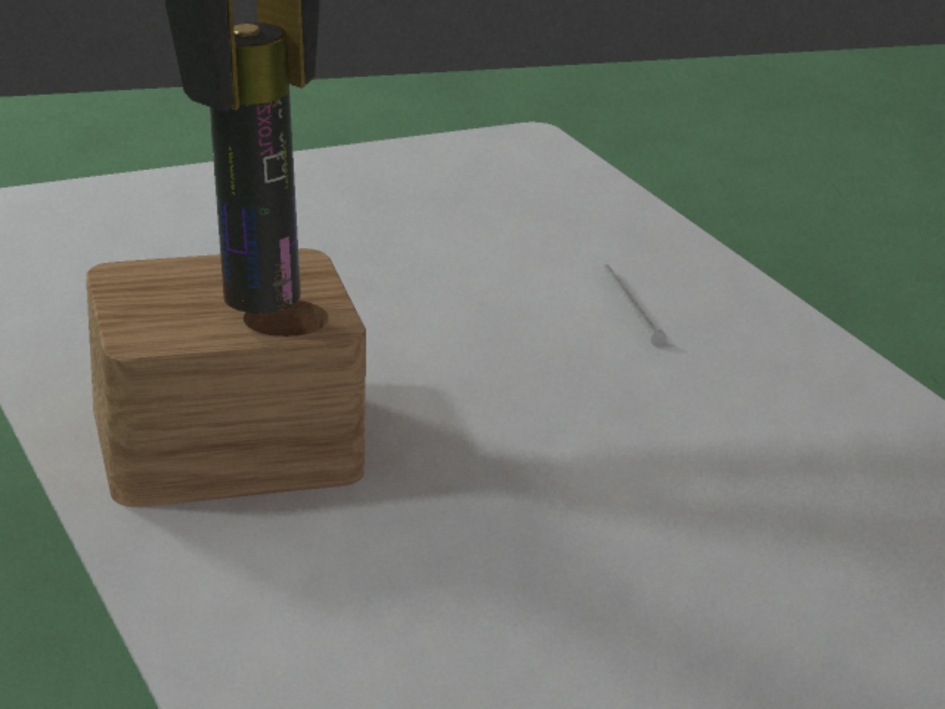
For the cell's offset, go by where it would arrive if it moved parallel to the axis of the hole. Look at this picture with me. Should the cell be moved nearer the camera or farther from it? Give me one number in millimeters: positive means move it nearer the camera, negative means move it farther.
-1.3 mm
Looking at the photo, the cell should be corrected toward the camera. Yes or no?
No
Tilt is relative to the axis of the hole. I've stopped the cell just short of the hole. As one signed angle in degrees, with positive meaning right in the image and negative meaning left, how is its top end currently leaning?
-3°
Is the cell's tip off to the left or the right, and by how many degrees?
The right, 3°
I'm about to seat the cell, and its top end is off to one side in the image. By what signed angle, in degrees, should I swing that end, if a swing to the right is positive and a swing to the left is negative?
3°
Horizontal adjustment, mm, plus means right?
5.6 mm
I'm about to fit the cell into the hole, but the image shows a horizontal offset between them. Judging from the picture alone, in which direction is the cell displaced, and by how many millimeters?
Left, 5.6 mm.
